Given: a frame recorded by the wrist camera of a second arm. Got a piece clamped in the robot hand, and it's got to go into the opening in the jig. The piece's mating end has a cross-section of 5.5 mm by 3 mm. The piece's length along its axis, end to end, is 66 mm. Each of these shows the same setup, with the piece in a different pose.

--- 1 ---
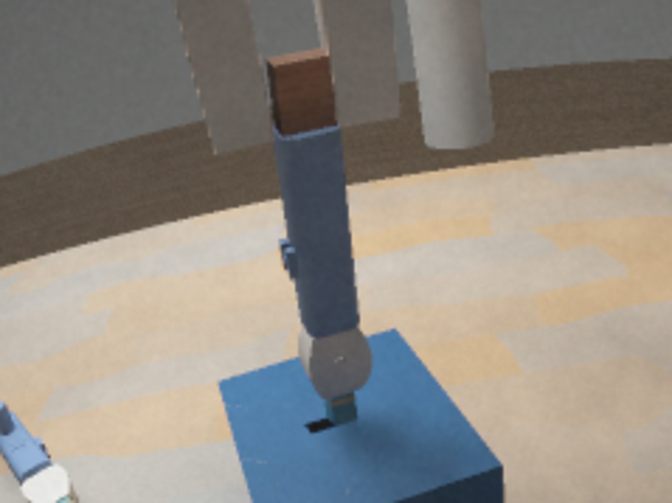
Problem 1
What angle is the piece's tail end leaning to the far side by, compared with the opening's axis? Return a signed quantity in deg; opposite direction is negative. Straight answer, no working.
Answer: -7.7

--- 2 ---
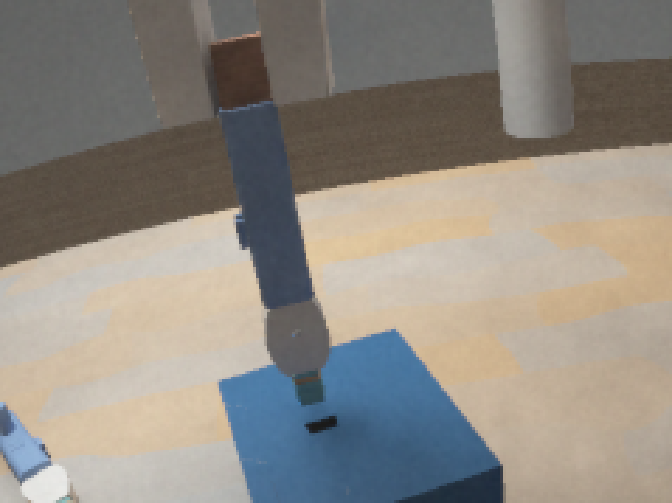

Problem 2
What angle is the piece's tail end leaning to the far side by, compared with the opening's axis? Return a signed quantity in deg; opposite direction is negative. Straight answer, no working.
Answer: 0.0

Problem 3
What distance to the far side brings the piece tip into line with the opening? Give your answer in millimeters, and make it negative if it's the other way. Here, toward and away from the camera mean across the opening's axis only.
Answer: -4.6

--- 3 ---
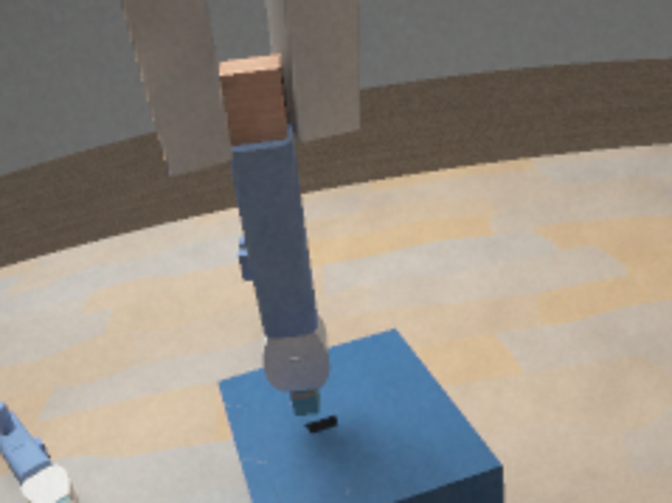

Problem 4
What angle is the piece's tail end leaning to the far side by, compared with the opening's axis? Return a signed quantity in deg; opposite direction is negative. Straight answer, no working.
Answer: -14.6

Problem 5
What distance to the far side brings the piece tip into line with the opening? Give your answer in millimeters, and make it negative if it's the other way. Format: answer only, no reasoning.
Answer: -1.9

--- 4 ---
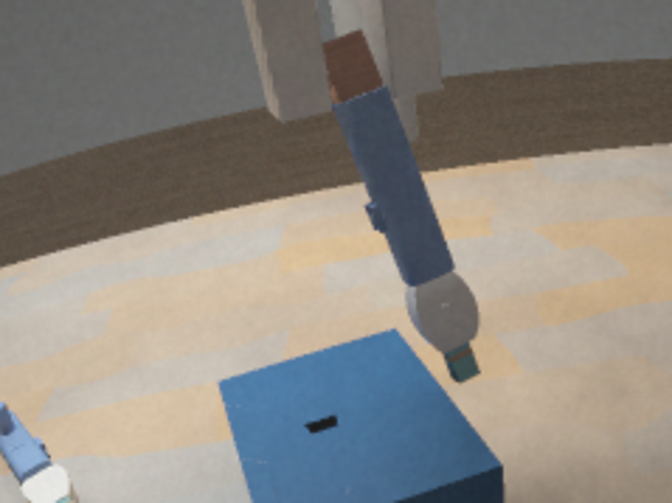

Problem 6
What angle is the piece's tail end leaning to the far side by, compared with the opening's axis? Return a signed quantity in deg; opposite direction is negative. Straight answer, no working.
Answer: +7.5

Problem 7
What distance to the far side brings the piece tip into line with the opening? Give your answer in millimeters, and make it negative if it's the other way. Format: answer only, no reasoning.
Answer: -6.3

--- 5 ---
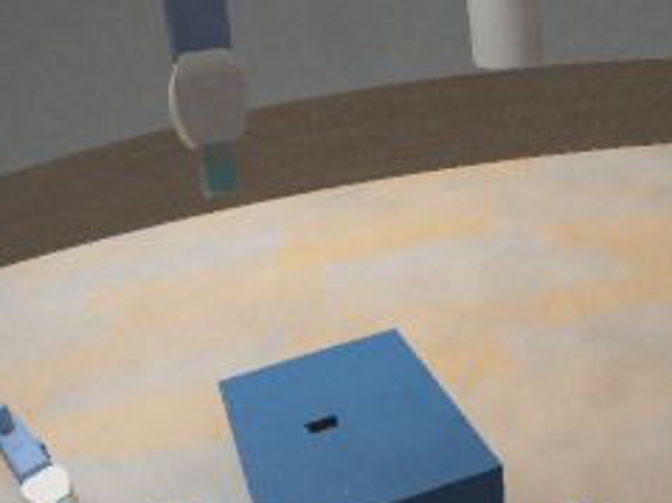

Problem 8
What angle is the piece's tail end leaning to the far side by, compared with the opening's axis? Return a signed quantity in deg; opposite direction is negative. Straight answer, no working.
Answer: +18.3

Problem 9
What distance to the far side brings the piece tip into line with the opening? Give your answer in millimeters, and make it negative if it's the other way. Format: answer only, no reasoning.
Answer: +2.0

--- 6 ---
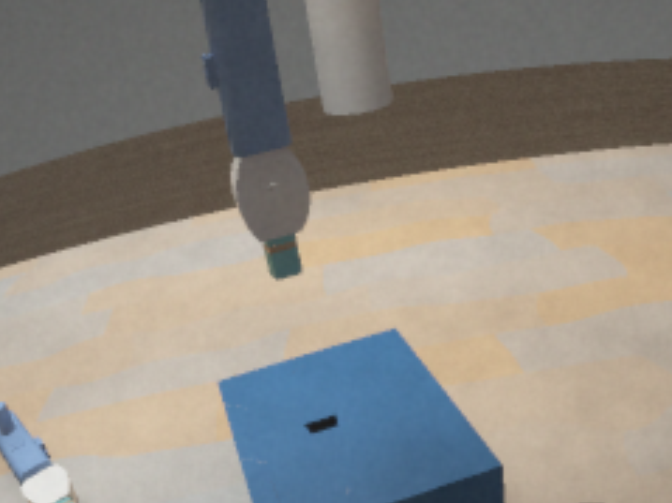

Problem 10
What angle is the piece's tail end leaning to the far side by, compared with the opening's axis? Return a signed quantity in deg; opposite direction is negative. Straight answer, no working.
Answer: 0.0

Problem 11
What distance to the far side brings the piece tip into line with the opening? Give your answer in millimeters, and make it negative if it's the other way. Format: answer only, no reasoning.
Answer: 0.0
